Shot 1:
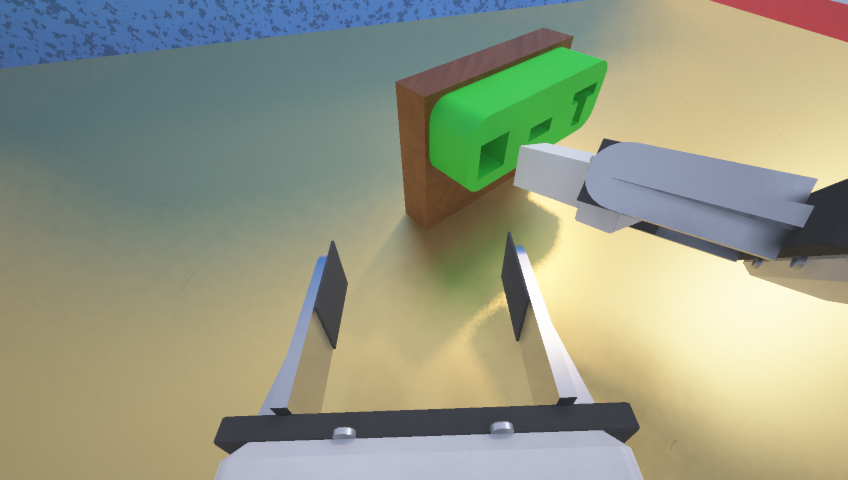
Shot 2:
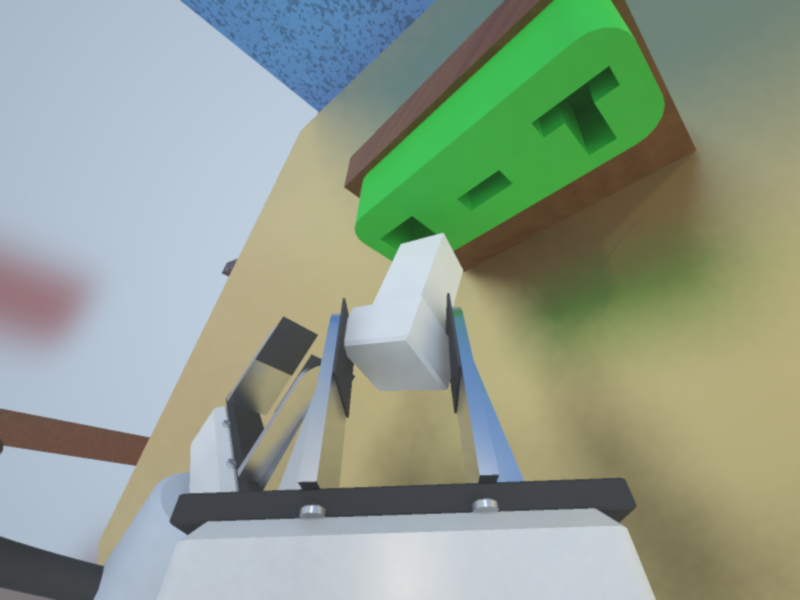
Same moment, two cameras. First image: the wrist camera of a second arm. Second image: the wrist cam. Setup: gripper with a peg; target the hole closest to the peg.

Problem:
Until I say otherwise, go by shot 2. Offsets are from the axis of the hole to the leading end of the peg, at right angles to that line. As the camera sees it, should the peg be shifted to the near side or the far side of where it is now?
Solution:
the far side
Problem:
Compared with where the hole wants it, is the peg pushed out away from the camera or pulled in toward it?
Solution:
Pulled in
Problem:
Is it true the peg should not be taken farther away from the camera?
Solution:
No
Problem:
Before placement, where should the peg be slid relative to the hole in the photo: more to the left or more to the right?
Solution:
It should be slid more to the left.
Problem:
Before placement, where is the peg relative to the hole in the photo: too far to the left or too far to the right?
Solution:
It's too far to the right.
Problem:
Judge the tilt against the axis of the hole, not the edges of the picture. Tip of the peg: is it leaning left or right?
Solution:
Right.
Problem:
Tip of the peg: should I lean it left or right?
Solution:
Left.
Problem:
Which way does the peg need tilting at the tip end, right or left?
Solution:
Left
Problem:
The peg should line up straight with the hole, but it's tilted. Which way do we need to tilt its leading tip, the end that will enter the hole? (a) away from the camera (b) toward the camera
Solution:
b
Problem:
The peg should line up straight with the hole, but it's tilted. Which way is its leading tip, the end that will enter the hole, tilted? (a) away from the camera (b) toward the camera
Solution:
a
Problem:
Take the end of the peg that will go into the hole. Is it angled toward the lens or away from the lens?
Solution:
Away from the lens
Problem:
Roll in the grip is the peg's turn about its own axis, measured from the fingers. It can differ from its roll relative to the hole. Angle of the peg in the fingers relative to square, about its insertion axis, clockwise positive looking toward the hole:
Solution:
-27°
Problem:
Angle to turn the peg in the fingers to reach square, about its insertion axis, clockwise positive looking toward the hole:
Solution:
+27°
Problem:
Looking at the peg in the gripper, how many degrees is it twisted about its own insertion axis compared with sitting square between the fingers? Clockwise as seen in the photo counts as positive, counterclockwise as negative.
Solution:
-27°
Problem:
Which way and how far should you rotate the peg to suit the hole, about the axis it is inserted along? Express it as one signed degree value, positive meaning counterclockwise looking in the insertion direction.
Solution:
+16°
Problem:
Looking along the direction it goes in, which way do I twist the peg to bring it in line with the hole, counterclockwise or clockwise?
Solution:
Twist it 16° counterclockwise.
